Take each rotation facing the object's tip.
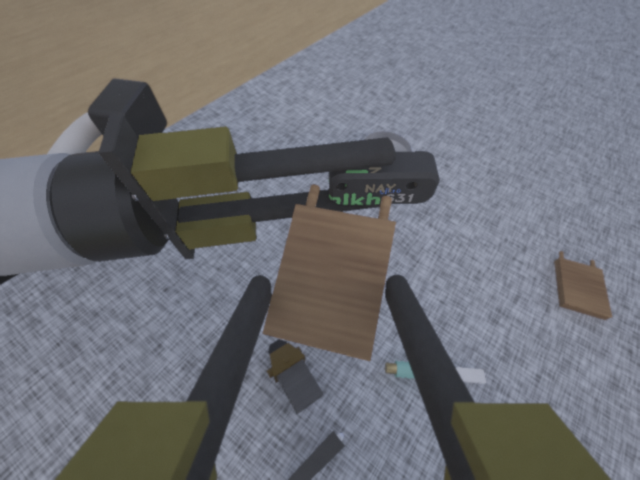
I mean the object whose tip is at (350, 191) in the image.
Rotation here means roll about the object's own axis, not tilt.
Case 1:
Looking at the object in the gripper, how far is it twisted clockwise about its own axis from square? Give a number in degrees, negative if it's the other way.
6

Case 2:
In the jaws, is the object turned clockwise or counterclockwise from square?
Clockwise
